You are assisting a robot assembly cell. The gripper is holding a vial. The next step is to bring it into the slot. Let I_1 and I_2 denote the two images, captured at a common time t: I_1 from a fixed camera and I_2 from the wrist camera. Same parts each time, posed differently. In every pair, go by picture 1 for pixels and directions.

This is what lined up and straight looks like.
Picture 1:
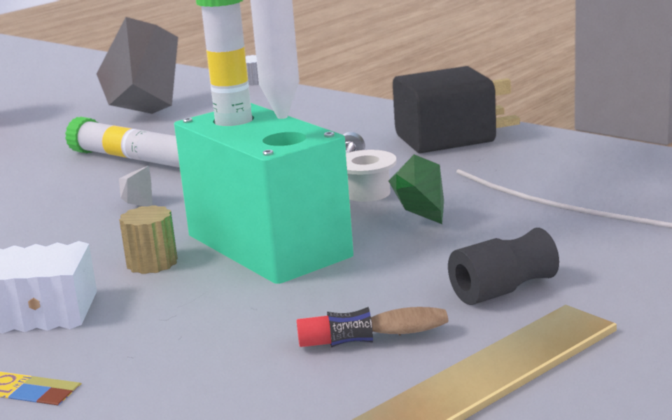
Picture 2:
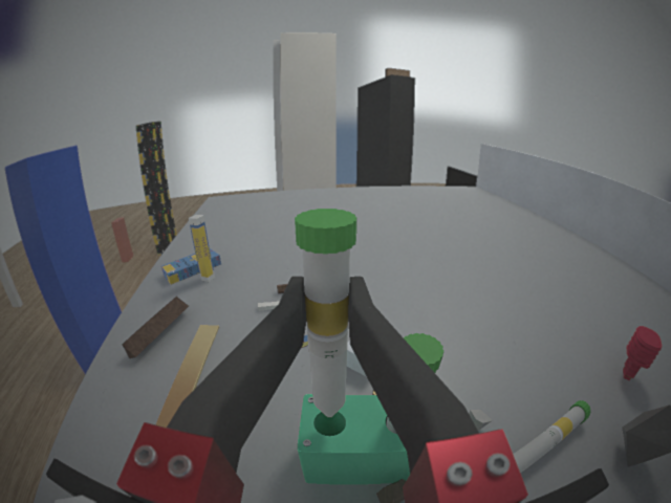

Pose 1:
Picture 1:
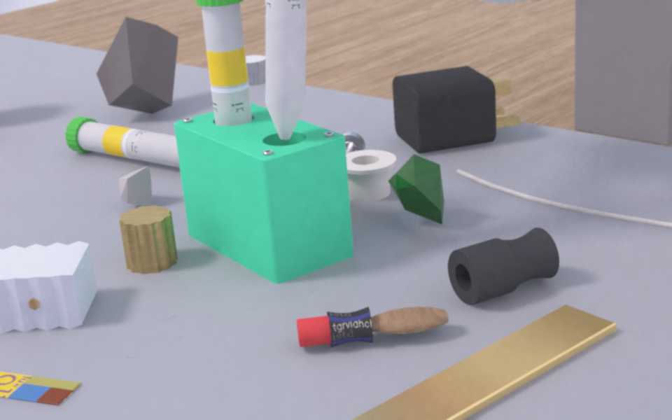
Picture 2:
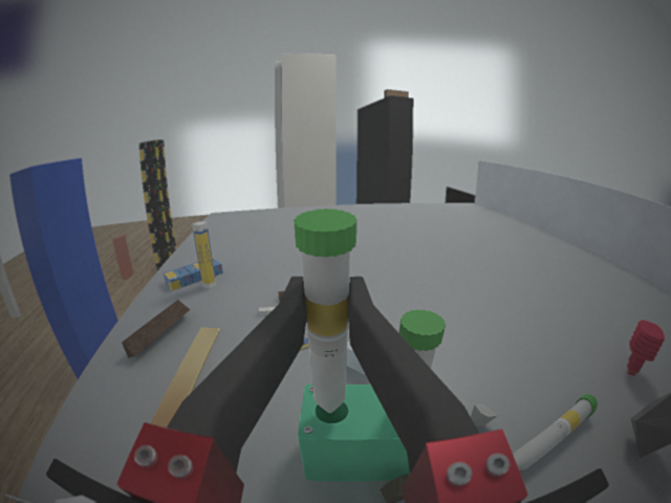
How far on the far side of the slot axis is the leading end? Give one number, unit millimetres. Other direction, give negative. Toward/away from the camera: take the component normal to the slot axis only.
-1.0
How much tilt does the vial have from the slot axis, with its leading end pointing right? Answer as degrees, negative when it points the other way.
-6
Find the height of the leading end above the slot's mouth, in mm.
0.4 mm
